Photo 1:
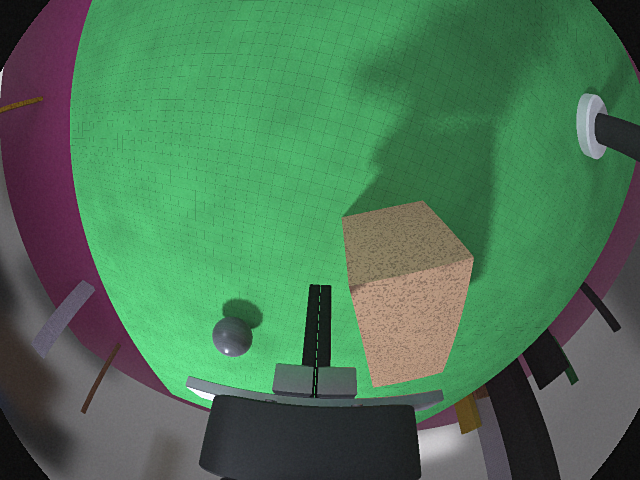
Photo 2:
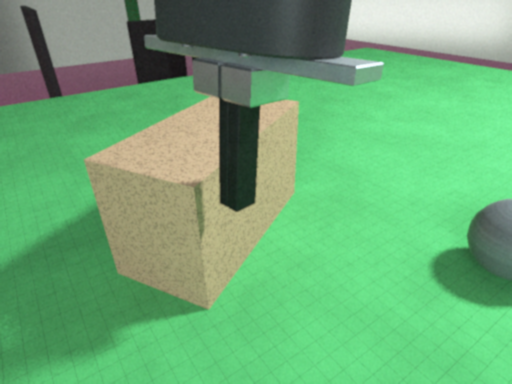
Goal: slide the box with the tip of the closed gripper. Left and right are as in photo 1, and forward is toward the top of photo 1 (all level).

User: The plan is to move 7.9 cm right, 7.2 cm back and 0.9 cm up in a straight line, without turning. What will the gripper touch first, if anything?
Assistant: The box
